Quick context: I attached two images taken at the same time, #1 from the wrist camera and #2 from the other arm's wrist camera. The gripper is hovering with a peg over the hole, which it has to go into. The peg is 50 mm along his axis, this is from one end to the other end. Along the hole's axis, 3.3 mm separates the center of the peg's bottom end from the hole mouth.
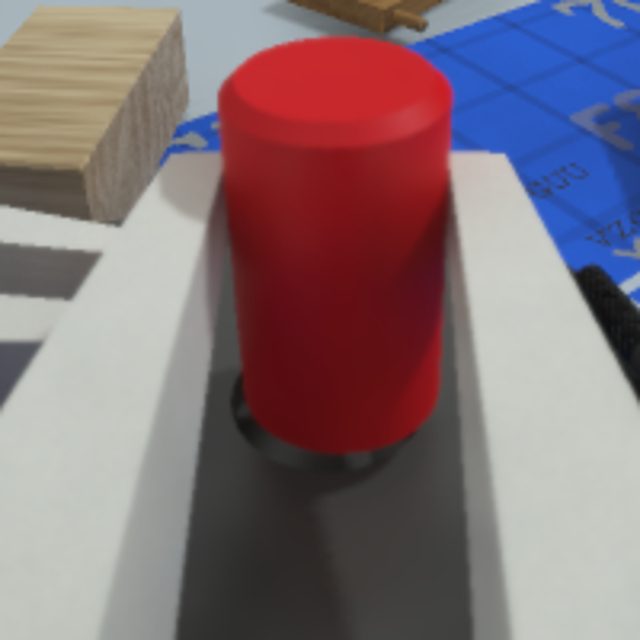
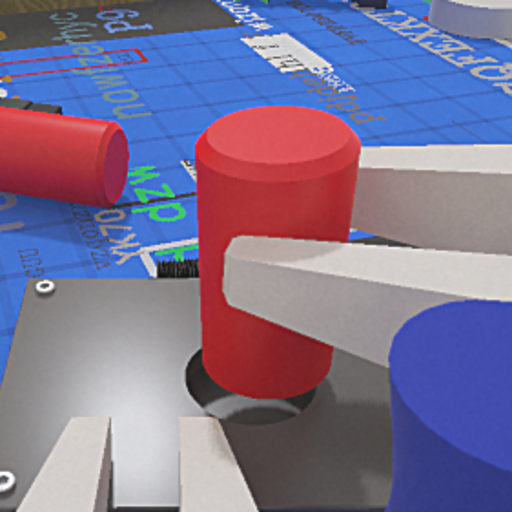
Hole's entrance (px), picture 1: [328, 396]
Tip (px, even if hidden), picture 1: [341, 394]
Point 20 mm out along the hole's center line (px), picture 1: [324, 293]
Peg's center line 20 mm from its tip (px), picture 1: [339, 282]
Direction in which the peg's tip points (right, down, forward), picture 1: [0.00, 0.88, 0.47]
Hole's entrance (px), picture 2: [250, 377]
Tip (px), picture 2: [266, 362]
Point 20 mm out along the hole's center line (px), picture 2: [258, 302]
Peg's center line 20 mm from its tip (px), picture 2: [269, 284]
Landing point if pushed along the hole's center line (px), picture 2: [264, 373]
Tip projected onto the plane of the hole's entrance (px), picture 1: [342, 410]

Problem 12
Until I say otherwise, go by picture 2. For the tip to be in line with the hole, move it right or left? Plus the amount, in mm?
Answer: 3.0 mm left

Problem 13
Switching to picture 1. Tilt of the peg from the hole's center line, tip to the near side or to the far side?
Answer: Near side

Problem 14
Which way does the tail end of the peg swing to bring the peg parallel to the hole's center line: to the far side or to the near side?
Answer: Near side
